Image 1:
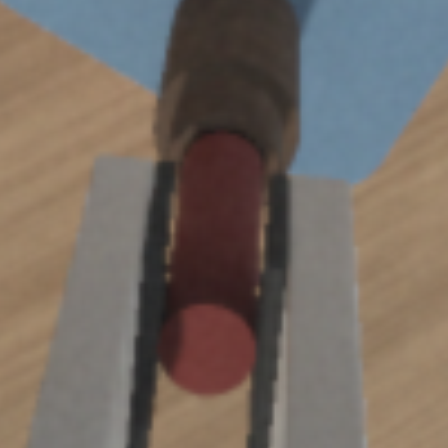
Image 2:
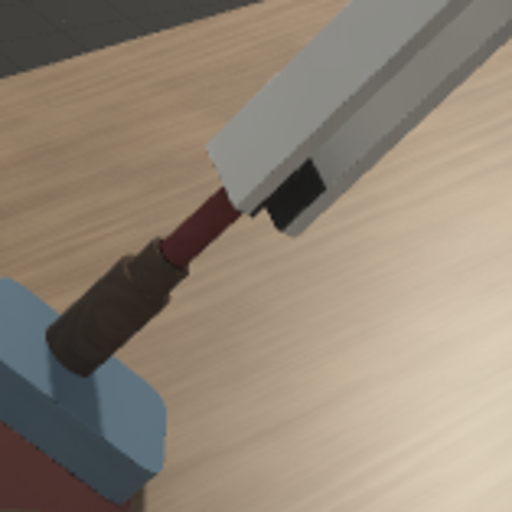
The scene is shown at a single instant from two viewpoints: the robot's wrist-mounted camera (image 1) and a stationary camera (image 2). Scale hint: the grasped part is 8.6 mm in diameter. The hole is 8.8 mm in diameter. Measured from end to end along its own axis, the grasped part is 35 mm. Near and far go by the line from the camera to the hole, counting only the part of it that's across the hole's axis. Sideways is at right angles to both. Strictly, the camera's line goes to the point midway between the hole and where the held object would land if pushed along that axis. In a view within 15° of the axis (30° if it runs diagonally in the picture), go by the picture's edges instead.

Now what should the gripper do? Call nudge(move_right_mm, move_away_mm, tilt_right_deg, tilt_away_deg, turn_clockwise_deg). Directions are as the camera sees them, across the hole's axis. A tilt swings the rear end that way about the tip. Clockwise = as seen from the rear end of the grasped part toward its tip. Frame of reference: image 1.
nudge(0.0, -0.1, 0, 0, 0)
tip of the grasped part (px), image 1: (222, 170)
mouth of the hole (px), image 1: (222, 169)
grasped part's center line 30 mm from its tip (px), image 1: (209, 318)
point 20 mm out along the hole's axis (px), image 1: (214, 262)
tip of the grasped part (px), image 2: (173, 254)
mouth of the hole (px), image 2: (172, 255)
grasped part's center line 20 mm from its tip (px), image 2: (228, 204)
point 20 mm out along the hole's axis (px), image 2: (227, 204)
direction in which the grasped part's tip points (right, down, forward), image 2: [-0.68, 0.62, 0.39]
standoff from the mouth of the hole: 0 mm
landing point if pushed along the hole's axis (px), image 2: (172, 255)
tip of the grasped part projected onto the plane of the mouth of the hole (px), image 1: (222, 170)
